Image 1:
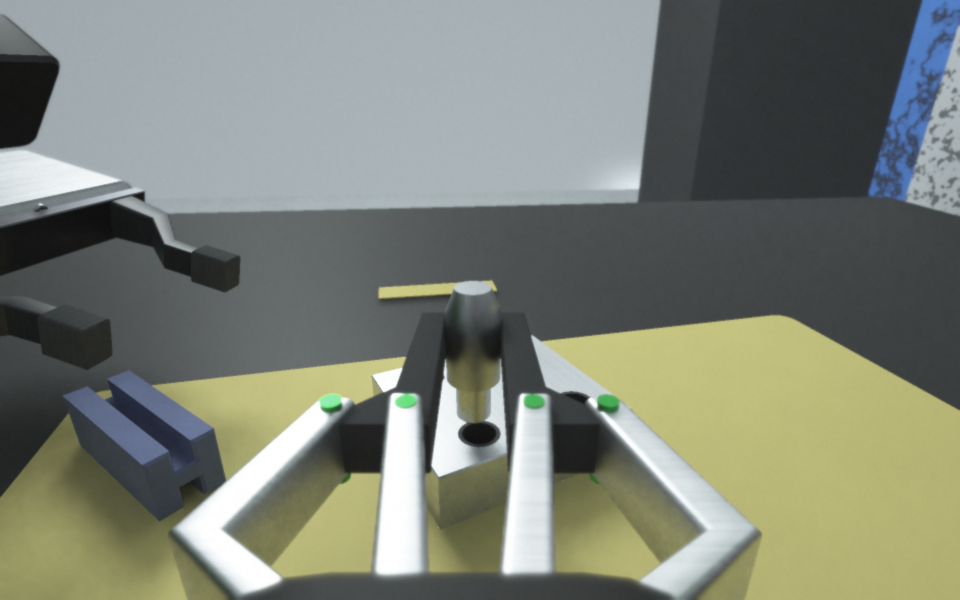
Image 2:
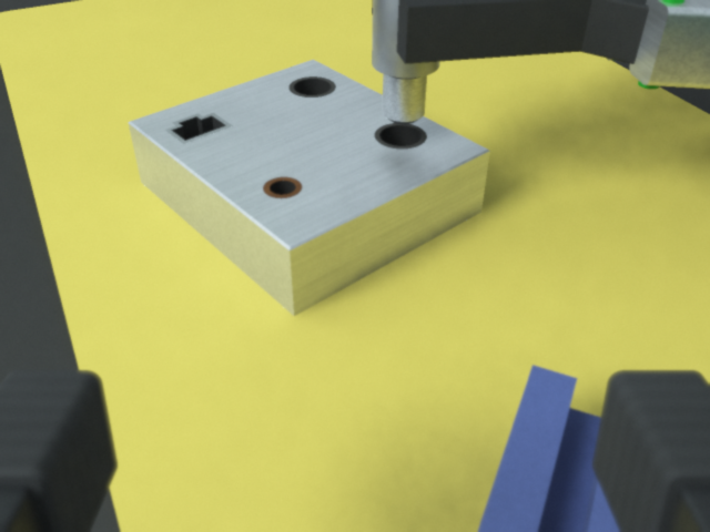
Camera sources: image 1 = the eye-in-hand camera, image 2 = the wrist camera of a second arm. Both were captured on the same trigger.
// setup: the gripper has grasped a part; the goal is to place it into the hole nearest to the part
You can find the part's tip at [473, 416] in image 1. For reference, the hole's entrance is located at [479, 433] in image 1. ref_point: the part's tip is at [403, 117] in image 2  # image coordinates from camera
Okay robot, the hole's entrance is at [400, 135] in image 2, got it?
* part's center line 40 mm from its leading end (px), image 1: [472, 296]
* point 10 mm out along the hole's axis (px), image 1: [479, 406]
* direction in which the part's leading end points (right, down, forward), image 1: [0.00, 0.92, 0.38]
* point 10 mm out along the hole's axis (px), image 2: [402, 99]
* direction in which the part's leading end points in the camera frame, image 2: [0.00, 0.77, 0.64]
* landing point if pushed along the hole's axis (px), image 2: [402, 139]
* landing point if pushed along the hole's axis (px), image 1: [473, 433]

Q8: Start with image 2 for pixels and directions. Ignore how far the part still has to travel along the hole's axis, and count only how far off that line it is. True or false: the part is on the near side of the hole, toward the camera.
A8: True

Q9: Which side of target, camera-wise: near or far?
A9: Near.

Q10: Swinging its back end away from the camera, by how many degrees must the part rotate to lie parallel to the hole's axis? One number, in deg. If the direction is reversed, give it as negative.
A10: 0

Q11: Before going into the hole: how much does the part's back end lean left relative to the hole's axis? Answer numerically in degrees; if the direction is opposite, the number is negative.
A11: 0

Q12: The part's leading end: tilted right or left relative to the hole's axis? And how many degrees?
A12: 0 degrees
